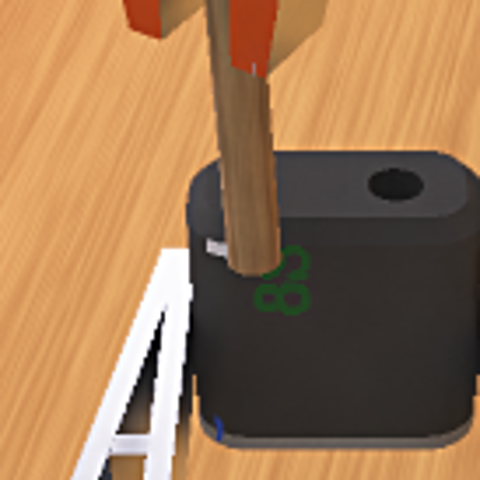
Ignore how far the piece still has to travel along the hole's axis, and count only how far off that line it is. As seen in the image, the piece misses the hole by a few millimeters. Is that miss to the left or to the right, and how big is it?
To the left, 11.6 mm
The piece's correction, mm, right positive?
11.6 mm
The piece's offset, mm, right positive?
-11.6 mm
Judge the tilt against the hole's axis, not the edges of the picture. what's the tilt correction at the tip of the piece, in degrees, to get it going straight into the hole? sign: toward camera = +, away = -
-4°
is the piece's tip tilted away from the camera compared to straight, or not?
no
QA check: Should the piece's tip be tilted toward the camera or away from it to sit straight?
The tip should be tilted 4° away from the camera.
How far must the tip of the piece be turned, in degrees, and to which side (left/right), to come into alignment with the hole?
3 degrees, left
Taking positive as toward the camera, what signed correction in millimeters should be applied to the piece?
-10.8 mm
